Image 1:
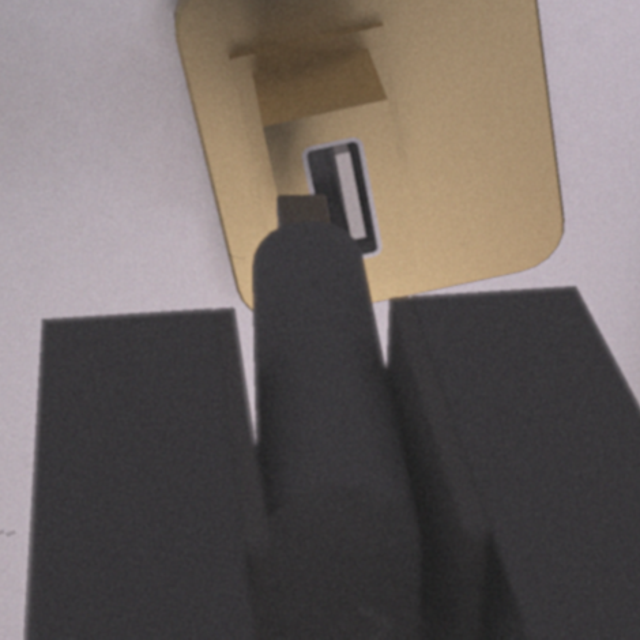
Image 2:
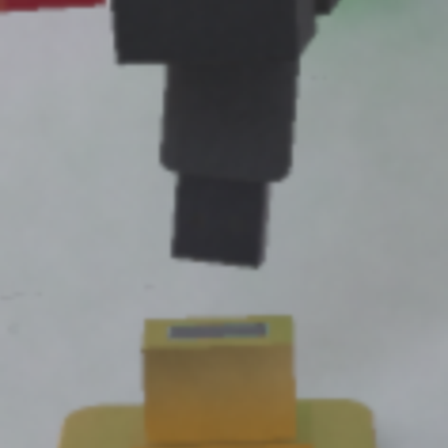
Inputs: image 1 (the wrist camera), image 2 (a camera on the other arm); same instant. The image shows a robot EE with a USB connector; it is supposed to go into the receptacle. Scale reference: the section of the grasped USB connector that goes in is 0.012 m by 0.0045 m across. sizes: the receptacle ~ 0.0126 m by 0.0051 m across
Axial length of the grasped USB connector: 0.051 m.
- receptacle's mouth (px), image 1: [342, 202]
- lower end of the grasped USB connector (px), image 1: [301, 253]
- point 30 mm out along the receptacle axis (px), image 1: [392, 382]
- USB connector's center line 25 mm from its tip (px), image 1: [316, 390]
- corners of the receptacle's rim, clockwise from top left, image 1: [305, 151], [357, 140], [378, 251], [328, 262]
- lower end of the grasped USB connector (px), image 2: [217, 260]
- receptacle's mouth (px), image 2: [218, 331]
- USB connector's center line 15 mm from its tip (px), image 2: [226, 148]
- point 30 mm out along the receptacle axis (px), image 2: [209, 107]
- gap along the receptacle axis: 8 mm
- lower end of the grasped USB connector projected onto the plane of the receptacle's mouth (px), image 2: [220, 319]
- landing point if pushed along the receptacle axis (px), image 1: [292, 211]
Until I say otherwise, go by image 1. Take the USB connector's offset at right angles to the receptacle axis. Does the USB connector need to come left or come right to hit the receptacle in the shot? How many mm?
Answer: Right, 5 mm
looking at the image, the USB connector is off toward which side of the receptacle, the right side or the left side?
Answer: the left side
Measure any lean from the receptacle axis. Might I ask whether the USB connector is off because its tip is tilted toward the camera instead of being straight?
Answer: No
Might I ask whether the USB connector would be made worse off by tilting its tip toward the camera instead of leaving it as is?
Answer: No
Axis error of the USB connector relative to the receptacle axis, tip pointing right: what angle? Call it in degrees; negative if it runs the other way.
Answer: 2
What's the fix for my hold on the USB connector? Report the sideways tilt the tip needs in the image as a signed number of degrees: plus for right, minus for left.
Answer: -2°
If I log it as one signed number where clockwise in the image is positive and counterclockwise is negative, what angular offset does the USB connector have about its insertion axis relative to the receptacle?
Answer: 11°
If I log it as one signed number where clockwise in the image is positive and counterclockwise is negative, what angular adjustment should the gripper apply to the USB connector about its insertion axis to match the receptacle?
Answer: -11°
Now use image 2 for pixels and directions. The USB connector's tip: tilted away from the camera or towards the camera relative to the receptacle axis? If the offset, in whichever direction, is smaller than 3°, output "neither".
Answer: neither
